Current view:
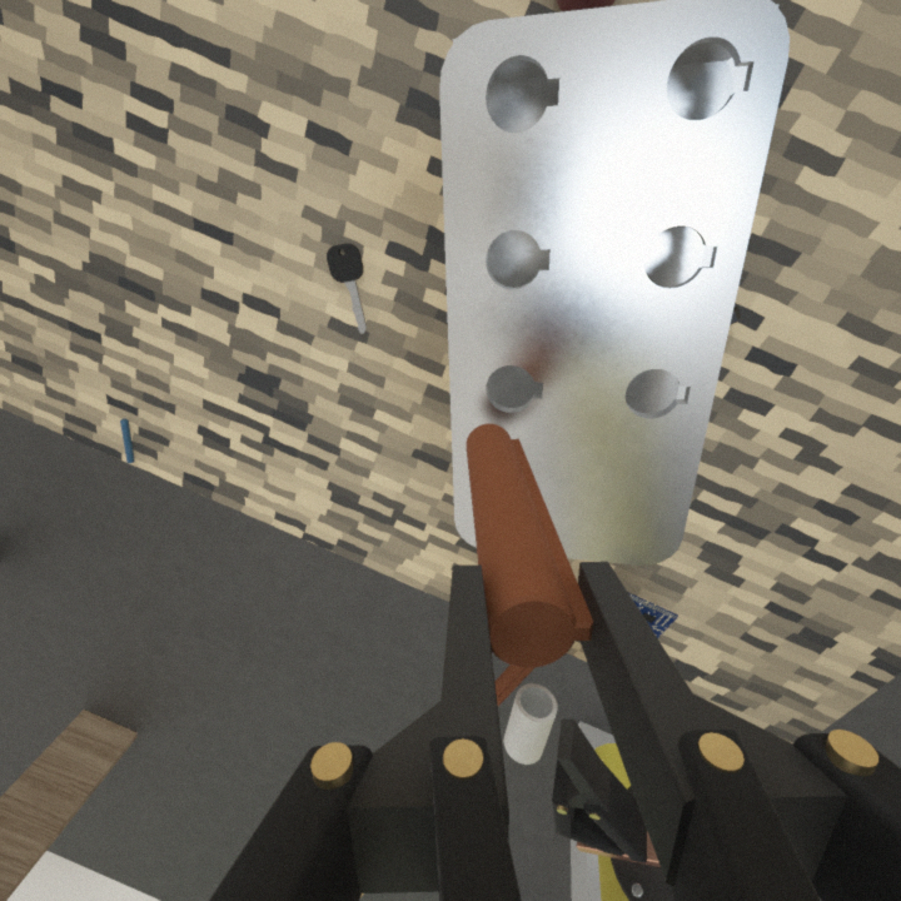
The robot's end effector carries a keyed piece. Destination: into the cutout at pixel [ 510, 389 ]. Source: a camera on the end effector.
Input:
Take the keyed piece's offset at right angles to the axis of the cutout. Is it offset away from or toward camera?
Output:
Away
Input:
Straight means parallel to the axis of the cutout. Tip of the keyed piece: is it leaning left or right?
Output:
Left.
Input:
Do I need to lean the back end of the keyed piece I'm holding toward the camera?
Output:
No.
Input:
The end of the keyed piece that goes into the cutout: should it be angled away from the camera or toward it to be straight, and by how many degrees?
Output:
Toward the camera, 7°
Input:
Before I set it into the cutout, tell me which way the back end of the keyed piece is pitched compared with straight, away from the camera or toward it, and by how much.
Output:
Toward the camera by 7°
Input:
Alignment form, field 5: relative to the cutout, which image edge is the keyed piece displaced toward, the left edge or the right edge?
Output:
Left edge
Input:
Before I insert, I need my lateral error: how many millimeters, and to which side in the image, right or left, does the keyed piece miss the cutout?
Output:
2.3 mm, left
